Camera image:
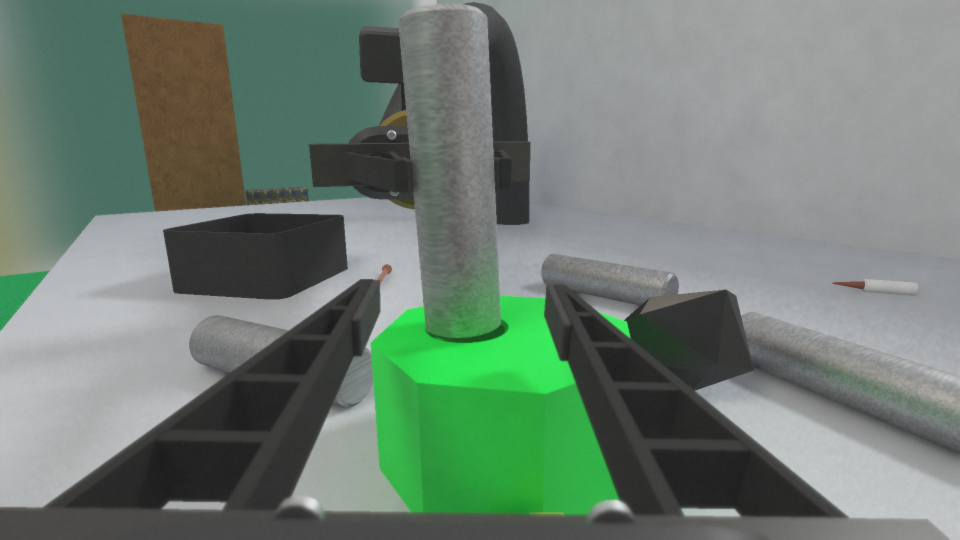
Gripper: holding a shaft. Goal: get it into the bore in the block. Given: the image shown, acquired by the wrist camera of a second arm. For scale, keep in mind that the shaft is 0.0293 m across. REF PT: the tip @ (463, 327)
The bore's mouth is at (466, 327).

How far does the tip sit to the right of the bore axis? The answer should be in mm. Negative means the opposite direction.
-1.3
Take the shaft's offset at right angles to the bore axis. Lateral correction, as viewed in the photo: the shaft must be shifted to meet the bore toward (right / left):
Right
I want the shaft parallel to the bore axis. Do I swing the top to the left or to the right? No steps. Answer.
right
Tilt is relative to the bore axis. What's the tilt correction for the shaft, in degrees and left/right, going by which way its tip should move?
2° left
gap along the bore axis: 0.7 mm
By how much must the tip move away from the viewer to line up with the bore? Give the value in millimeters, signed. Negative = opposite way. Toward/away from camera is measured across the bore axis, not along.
+2.5
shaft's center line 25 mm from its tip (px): (459, 265)
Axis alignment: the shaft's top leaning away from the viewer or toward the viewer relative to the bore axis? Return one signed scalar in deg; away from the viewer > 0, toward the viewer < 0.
-1
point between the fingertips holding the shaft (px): (454, 175)
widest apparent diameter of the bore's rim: 77 px
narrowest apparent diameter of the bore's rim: 27 px
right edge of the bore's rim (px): (505, 326)
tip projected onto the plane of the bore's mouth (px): (463, 329)
